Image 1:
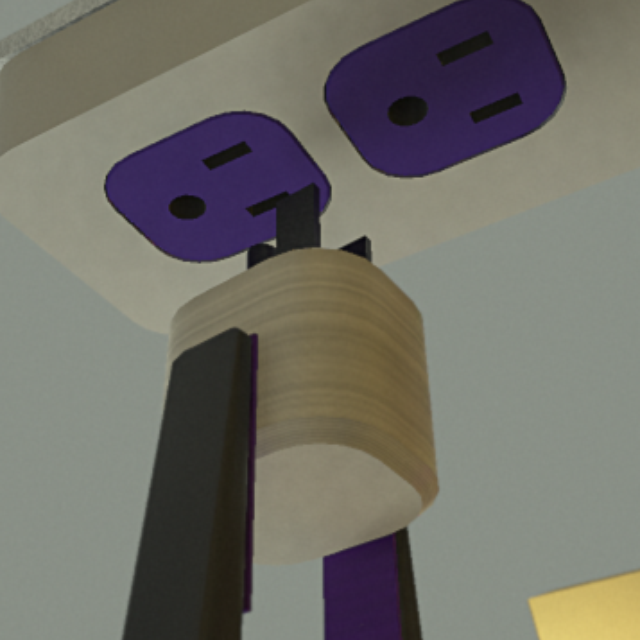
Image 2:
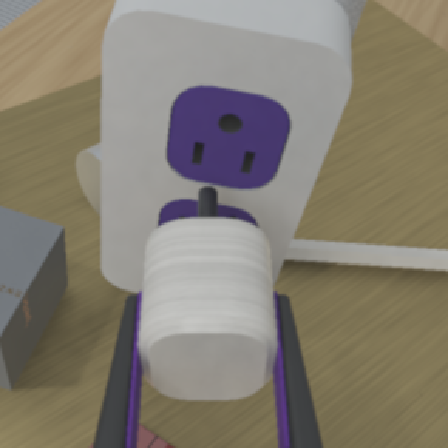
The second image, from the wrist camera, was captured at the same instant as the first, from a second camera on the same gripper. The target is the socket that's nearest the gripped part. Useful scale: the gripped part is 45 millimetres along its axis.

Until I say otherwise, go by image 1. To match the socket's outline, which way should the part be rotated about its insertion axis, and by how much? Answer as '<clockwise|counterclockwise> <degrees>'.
clockwise 8.2

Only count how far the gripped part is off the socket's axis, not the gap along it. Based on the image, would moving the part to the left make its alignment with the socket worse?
No

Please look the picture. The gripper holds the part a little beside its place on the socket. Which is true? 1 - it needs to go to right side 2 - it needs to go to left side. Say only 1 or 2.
2

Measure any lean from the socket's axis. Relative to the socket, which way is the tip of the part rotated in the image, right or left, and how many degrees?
Right, 4.4 degrees

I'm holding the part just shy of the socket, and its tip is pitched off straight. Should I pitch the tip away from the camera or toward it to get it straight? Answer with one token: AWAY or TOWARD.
TOWARD

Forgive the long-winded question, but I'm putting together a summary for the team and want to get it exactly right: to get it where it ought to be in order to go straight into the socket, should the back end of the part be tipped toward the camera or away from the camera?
Away

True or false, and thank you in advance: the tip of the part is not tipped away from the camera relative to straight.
False

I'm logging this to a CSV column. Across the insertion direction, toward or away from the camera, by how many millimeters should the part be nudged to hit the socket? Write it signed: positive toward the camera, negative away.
-4

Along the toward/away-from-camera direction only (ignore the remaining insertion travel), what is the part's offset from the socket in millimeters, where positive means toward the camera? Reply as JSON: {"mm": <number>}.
{"mm": 4}

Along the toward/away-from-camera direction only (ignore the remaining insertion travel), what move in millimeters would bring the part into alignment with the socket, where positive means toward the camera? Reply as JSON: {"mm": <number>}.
{"mm": -4}
